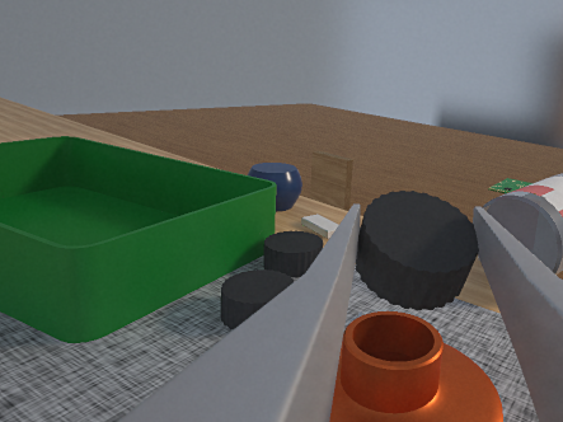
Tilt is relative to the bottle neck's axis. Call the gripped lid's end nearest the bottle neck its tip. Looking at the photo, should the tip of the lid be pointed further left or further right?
It should be pointed further right.
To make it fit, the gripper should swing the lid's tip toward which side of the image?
Right
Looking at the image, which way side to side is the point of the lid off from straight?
Left
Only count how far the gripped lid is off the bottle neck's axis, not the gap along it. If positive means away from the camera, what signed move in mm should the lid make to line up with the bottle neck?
-6.0 mm
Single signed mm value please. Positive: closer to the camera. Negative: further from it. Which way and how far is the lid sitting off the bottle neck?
-6.0
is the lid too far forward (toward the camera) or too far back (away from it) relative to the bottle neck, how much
too far back, 6.0 mm
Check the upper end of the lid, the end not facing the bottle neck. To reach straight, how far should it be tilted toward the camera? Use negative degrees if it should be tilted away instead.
-20°
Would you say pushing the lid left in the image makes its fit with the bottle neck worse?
No
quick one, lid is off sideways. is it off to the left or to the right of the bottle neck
to the right
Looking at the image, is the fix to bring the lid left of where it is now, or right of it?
The fix is to bring it left.
